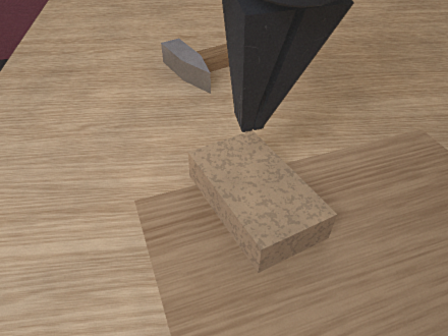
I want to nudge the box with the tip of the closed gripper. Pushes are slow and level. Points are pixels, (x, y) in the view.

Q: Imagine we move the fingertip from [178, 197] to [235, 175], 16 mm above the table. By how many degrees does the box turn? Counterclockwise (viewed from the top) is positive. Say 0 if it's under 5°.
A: -22
